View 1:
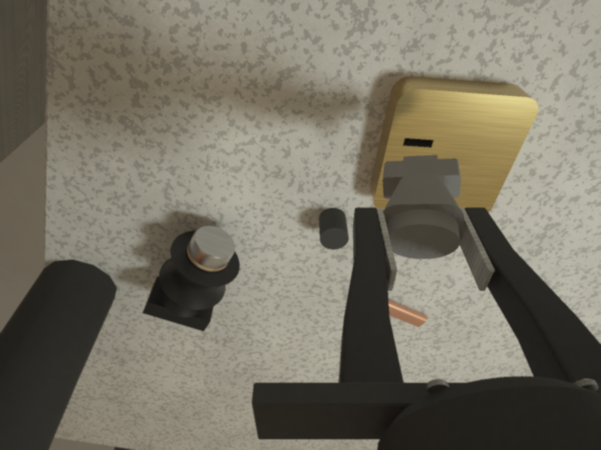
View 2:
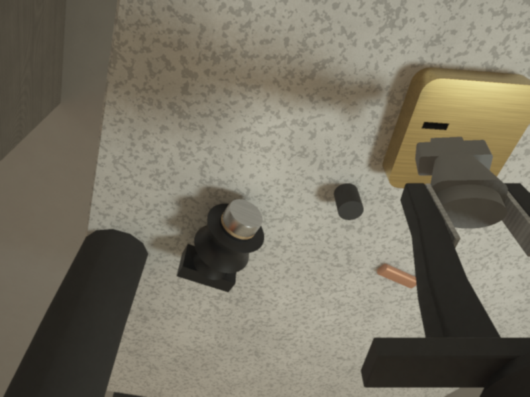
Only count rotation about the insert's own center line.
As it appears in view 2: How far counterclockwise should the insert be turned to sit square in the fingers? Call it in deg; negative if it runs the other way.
-10
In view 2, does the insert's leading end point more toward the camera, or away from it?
away
